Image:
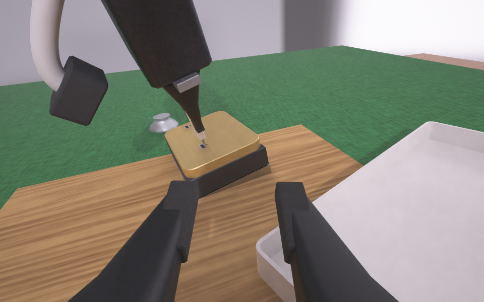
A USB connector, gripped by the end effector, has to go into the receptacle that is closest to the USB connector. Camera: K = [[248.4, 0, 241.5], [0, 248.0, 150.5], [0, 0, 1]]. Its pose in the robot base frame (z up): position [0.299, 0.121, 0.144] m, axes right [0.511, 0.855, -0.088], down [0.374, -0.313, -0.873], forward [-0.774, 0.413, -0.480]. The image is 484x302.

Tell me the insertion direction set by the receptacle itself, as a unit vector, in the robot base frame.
[0.01, 0.13, -0.99]
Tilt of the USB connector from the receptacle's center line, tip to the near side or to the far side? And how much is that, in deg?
Can't tell exactly from this view: probably between 18° to the near side and 14° to the far side. A closer look or another angle would help.
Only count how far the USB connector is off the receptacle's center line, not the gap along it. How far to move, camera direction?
4.4 mm toward the camera.
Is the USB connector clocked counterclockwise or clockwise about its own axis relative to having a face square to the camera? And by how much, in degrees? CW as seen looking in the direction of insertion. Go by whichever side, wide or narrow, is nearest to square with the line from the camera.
Hard to tell from this view: somewhere between 10° clockwise and 46° counterclockwise. I'd look again from closer, or from another side.
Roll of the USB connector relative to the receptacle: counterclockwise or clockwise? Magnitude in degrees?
Hard to tell from this view: somewhere between 27° clockwise and 29° counterclockwise. A closer look or another angle would help.
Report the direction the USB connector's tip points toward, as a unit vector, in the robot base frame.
[-0.14, 0.25, -0.96]
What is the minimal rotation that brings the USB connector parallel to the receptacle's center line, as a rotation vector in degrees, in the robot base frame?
[-7, -9, -1]
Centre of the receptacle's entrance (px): (202, 146)
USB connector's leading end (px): (203, 141)
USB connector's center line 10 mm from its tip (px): (200, 134)
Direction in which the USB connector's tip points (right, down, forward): [0.23, 0.70, 0.67]
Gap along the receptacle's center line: 2.3 mm
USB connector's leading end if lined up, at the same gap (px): (201, 144)
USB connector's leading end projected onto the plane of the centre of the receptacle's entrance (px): (204, 143)
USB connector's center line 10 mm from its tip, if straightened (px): (200, 133)
